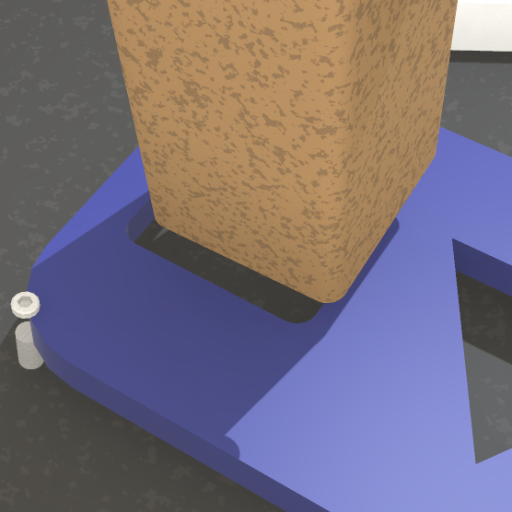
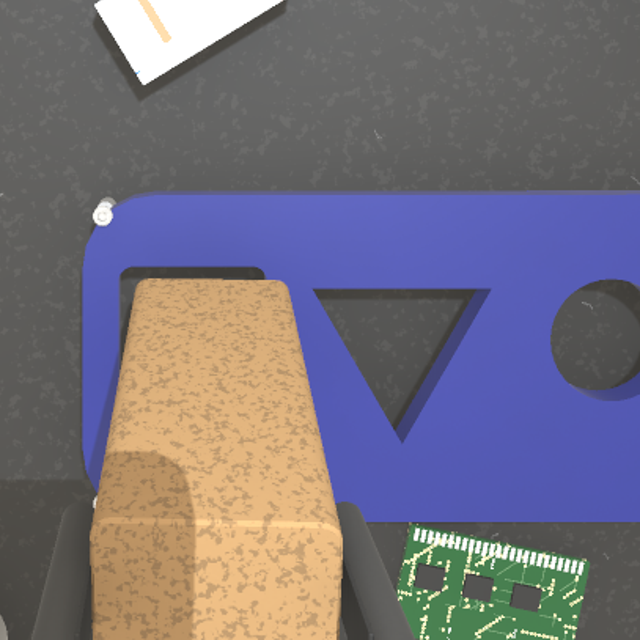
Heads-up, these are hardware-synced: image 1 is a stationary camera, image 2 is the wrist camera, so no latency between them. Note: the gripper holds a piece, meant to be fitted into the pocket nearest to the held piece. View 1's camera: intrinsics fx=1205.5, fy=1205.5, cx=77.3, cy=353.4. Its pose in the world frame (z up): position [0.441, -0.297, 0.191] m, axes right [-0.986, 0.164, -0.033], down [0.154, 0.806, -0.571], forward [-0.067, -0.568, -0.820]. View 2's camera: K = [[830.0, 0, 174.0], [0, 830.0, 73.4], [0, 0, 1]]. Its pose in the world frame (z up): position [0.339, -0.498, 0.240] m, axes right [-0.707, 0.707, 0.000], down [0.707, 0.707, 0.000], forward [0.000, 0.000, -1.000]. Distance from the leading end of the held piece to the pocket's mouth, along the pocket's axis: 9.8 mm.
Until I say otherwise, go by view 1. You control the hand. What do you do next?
Swing the piece's back end 6° right and 9° farther from the camera, pivoting on its leading end. Shift the piece 4.7 mm left and 0.9 mm farther from the camera. Then push it straight in.

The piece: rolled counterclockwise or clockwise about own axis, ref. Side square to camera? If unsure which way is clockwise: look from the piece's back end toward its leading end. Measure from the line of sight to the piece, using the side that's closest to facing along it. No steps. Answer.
clockwise
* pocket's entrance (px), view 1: [263, 212]
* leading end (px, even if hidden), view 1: [293, 183]
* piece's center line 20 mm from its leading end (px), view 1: [291, 116]
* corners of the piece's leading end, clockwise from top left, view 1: [257, 73], [438, 147], [334, 307], [151, 219]
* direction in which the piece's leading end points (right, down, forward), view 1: [0.18, 0.44, 0.88]
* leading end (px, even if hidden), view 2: [211, 348]
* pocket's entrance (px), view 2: [192, 340]
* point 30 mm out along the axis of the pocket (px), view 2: [195, 381]
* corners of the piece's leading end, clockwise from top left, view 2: [137, 279], [286, 281], [283, 416], [139, 413]
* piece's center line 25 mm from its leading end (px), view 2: [212, 405]
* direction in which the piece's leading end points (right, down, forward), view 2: [0.04, -0.20, 0.98]
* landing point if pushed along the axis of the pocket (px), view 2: [209, 336]
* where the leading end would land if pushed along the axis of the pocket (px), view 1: [287, 219]

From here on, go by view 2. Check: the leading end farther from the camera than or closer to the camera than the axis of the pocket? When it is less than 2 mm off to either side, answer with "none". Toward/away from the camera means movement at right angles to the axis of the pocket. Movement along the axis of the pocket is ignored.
none
